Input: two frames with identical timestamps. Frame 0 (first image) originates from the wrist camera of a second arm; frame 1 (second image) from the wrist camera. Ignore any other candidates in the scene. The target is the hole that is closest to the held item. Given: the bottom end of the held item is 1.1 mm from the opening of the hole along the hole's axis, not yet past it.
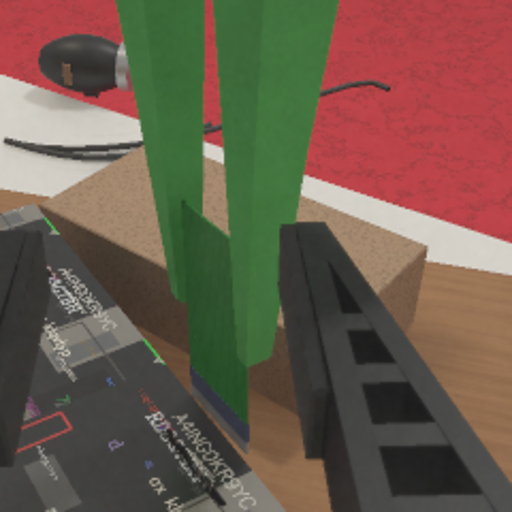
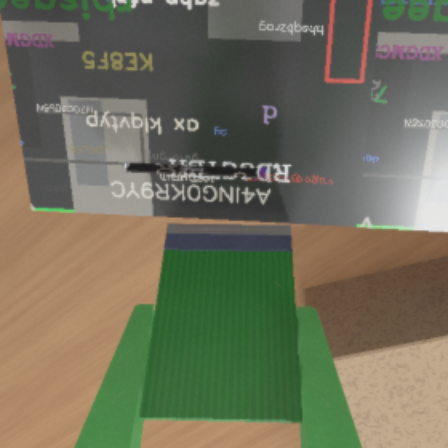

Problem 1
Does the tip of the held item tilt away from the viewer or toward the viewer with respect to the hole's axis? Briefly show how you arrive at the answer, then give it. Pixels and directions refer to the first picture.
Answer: If it were straight, the held item would be seen about 43° from end-on
It's seen about 46° from end-on
Its rear end leans 46 - 43 = 3° away from the viewer, so its tip points toward the viewer
Answer: Toward

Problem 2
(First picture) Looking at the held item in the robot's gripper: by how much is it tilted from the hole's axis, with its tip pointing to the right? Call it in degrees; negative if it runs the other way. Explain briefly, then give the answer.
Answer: Tip at [219, 422]
50 mm back along its center line: [214, 260]
If it were straight, that would be at [220, 268]
The difference has a component of 6.5 px to the left
At about 4.47 px/mm, that's 6.5 / 4.47 = 1.5 mm
Its rear end leans asin(1.5 / 50) = 2° that way, so its tip points to the right
Answer: 2

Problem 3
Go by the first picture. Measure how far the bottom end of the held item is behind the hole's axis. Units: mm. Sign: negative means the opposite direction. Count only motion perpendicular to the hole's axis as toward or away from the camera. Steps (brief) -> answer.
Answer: The first picture: tip at [219, 422], hole at [192, 466]
The second picture: tip at [229, 226], hole at [191, 170]
Let g be the gap along the axis, d the offset away from the first picture's camera, and s the offset to the right in the first picture
s ≈ 6.7 mm
In the first picture it looks 11.0 mm out along the axis: 0.64 g + 0.77 d - 0.02 s = 11.0
In the second picture it looks 11.2 mm across the axis (right is positive): 0.96 d - 0.28 s = 11.2
Solving: g = 1.0 mm, d = 13.6 mm
Answer: 13.6

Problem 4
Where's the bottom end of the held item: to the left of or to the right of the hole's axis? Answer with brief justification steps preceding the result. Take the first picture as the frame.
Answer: Tip at [219, 422], hole at [192, 466]
Gap along the axis ≈ 1.1 mm
Pushed straight in, it lands at [219, 425]
Its miss has a component of 26.4 px to the right
Scale that way ≈ 3.93 px/mm
Offset = 26.4 / 3.93 = 6.7 mm
Answer: Right

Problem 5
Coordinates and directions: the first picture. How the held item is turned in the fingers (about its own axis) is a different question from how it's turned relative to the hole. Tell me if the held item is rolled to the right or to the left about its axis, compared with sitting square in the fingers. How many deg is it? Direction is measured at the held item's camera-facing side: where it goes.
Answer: 0°

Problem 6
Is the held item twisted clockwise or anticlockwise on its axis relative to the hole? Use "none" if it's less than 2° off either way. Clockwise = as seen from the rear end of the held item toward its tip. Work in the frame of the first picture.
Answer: none

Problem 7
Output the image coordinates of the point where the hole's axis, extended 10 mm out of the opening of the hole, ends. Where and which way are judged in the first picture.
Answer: [192, 439]

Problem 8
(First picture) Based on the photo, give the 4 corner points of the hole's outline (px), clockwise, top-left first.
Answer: [162, 431], [168, 428], [225, 504], [219, 507]

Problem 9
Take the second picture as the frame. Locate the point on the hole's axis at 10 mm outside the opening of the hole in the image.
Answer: [184, 193]

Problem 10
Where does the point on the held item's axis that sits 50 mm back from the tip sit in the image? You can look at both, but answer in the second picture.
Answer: [222, 381]

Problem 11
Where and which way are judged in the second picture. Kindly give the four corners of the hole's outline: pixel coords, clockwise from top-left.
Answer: [126, 163], [257, 169], [256, 177], [126, 170]

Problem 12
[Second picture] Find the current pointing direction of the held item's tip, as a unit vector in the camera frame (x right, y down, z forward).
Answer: [0.04, -0.62, 0.78]

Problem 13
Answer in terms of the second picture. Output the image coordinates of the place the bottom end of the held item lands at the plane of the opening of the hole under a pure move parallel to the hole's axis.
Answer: [229, 223]
